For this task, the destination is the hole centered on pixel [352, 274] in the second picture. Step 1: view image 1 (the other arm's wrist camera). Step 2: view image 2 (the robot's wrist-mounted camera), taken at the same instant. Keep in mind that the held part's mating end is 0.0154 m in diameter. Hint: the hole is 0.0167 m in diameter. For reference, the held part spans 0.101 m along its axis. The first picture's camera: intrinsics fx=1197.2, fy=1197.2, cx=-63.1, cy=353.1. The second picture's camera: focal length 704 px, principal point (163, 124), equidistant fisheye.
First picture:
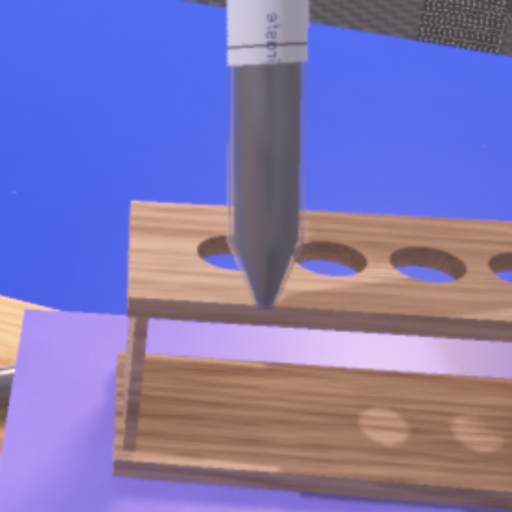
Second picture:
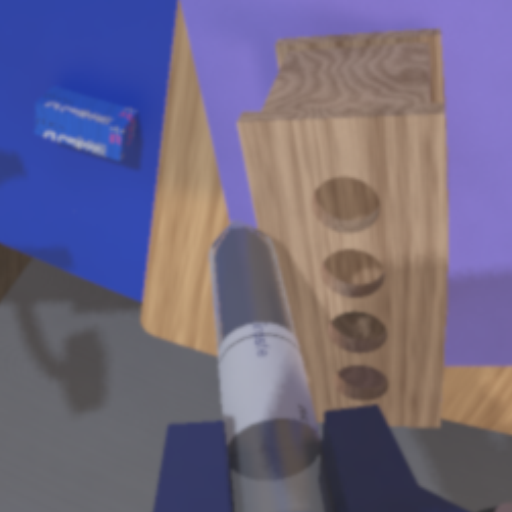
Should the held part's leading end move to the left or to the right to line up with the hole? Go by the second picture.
Right
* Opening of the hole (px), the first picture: (329, 258)
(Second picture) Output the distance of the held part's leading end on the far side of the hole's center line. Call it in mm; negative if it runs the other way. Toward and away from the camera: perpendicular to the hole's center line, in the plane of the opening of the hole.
-6.7
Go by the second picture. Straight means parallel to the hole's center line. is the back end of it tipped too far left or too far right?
right
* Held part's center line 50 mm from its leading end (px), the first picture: (267, 64)
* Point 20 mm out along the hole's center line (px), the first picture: (345, 178)
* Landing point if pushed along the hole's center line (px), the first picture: (263, 316)
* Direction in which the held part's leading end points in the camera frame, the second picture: [0.01, -0.36, 0.93]
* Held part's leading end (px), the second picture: (237, 226)
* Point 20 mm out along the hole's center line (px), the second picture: (341, 329)
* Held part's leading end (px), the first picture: (265, 307)
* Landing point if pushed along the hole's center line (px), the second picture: (239, 221)
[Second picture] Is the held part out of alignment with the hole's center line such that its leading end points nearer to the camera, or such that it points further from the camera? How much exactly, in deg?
Further, 12 deg
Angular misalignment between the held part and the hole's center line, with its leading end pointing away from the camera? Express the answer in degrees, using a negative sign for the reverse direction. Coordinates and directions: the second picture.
12
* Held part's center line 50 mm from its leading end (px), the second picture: (258, 354)
